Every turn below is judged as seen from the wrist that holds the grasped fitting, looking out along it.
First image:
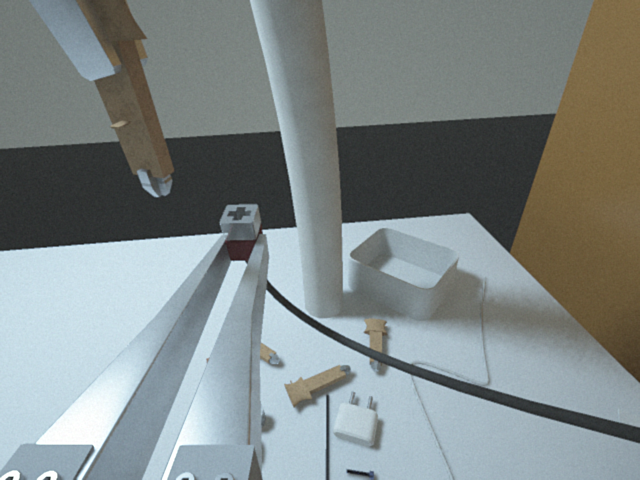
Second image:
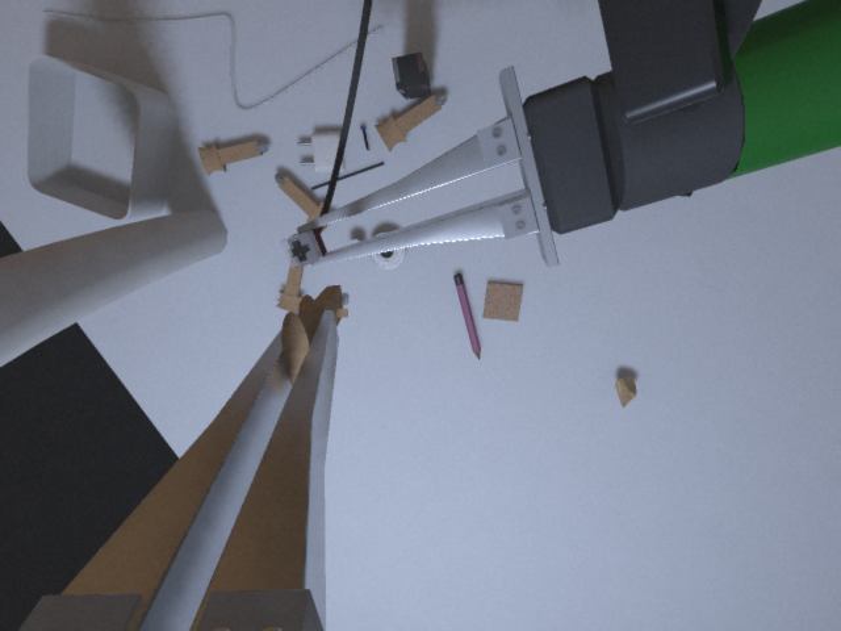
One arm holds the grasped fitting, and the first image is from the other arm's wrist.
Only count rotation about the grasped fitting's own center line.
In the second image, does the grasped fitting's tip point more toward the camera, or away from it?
away
